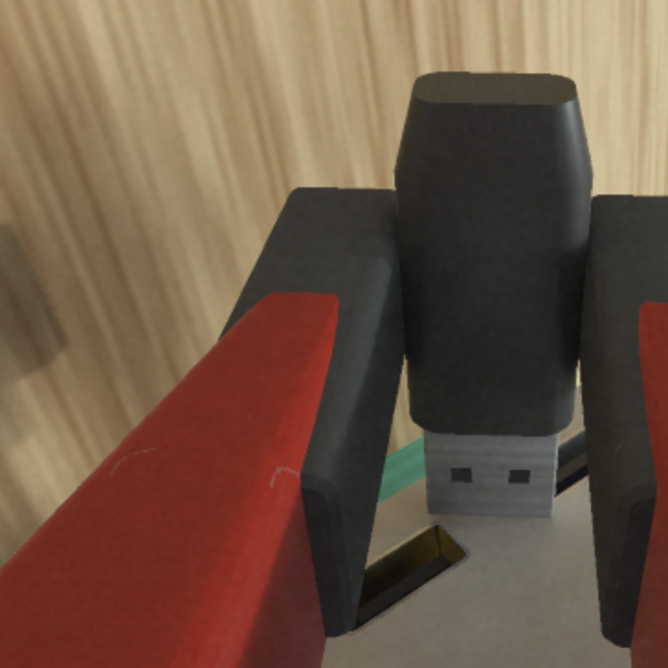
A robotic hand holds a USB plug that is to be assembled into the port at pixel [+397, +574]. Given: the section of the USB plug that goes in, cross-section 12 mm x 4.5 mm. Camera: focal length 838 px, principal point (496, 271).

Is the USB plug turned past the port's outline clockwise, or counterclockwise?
clockwise

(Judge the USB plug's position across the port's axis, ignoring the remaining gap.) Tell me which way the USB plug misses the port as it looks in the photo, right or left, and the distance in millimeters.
Right, 9.4 millimeters

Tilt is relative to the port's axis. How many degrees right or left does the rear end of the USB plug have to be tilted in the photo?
3° left.

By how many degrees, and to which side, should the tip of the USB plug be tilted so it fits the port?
3° to the right

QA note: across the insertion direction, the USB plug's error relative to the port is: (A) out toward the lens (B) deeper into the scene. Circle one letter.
B
